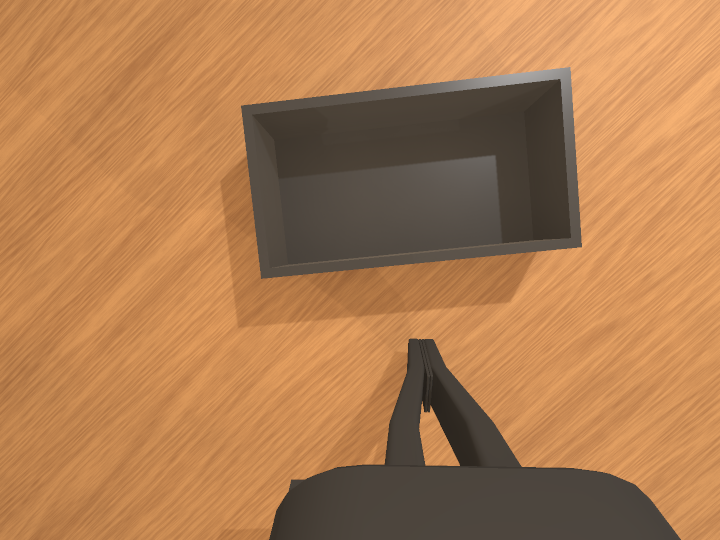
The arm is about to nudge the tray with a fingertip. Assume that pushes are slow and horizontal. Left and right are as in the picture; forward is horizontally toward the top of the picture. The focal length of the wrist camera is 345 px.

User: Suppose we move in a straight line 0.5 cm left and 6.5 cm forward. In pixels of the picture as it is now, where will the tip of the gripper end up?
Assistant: (410, 220)

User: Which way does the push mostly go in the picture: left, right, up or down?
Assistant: up

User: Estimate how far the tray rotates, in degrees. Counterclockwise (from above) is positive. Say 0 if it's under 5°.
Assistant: 0

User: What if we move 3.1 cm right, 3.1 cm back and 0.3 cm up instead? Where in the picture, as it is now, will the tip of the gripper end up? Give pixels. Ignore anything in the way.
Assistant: (485, 420)
